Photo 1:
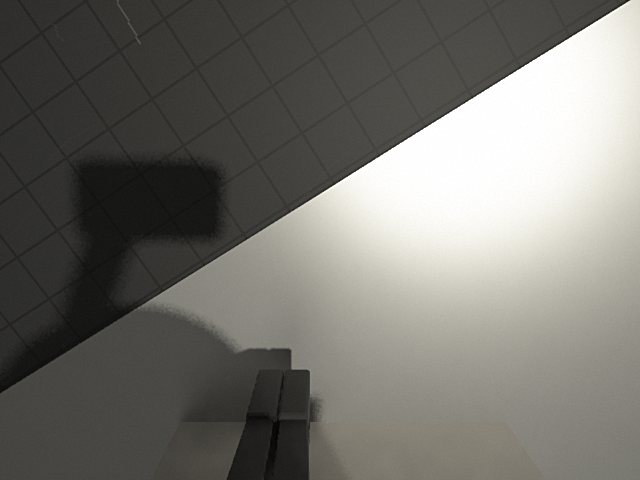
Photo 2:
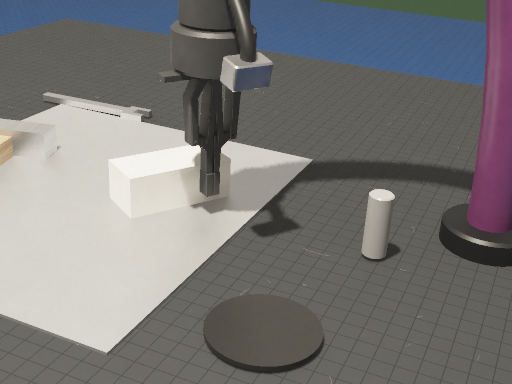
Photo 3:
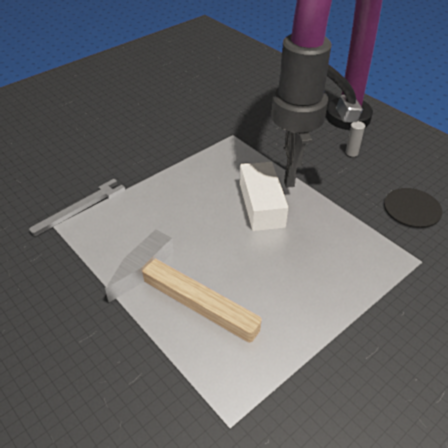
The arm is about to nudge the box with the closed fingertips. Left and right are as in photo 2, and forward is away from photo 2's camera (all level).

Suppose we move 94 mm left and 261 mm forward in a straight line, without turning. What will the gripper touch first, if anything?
The box
